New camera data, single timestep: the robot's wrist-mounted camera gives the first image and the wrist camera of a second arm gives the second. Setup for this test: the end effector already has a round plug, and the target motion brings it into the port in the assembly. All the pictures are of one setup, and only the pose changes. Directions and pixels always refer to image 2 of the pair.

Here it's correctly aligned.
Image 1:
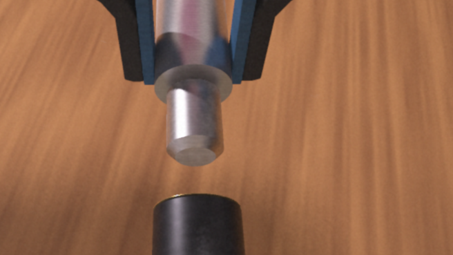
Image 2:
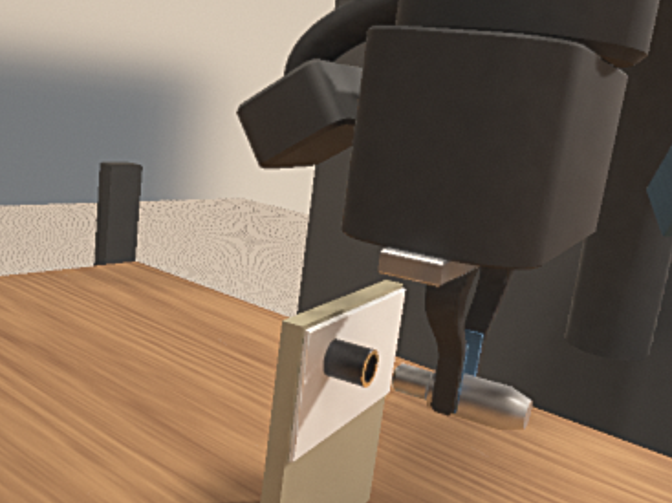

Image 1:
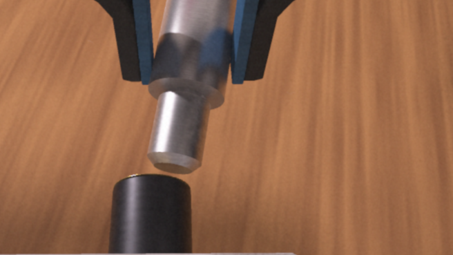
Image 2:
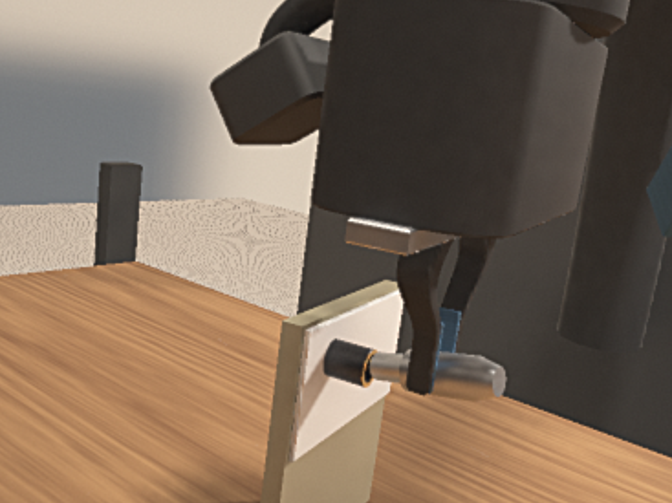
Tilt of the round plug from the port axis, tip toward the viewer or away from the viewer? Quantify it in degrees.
Away, 14°

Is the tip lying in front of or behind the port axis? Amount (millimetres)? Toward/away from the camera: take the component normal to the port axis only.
In front, 4.4 mm

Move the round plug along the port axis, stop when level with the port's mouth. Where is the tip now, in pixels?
(367, 363)

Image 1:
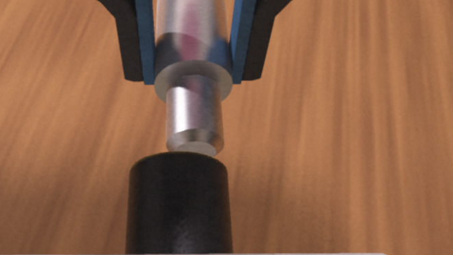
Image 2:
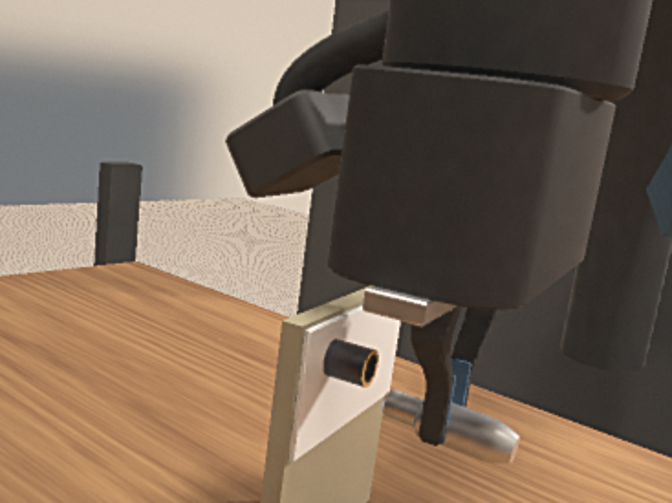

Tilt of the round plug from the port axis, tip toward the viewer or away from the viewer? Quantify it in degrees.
Toward, 1°

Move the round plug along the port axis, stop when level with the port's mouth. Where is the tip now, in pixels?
(363, 394)
